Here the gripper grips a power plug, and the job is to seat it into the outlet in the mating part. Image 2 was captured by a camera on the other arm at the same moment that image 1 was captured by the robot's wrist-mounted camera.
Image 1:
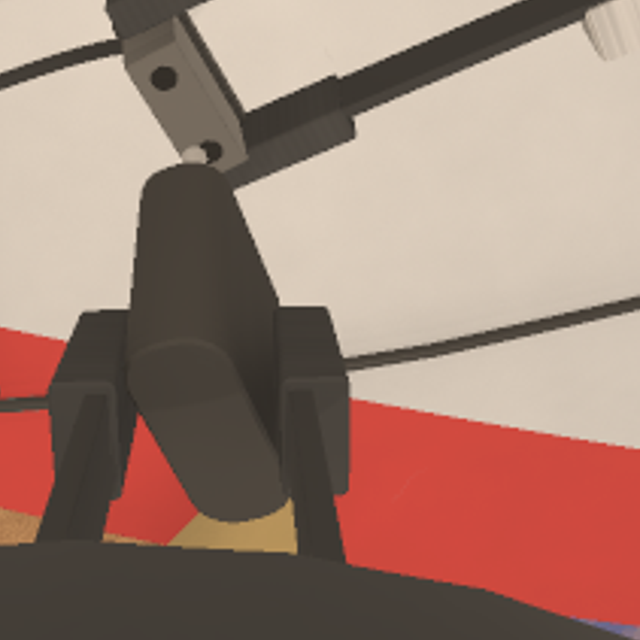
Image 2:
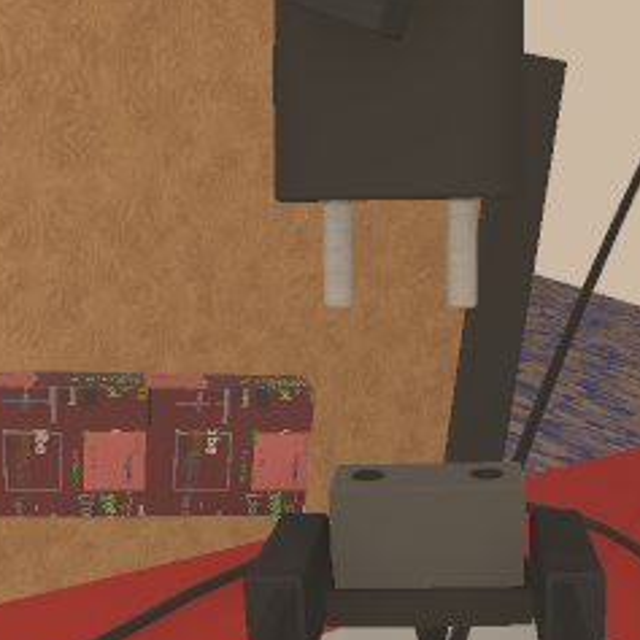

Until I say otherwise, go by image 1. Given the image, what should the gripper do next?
Swing the power plug's back end 5.6° right, pivoting on its tip. Turn it 7.8° counterclockwise, as seen from its back end. Move the power plug 2.4 mm left and 2.9 mm towards the camera. Then slide it straight in.

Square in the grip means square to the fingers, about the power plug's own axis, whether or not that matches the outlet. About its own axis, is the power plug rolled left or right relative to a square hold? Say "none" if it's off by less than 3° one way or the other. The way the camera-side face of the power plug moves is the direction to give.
left
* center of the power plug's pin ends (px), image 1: (213, 198)
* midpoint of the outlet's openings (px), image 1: (187, 115)
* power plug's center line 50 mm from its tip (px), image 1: (211, 393)
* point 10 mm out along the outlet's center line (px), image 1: (190, 140)
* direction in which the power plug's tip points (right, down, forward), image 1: [-0.04, -0.58, 0.81]
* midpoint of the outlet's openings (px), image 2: (427, 474)
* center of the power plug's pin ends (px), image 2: (399, 307)
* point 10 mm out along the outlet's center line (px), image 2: (425, 414)
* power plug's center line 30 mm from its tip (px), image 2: (397, 108)
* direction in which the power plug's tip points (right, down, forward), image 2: [0.00, 0.97, 0.23]
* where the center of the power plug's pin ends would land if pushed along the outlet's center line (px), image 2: (404, 477)
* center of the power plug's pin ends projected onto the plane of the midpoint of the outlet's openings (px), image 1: (201, 126)

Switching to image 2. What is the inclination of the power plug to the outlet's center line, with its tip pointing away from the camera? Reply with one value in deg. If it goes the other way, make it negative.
-5.8

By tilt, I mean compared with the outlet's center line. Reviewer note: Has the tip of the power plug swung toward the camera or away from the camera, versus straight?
The tip has swung 5.8° toward the camera.
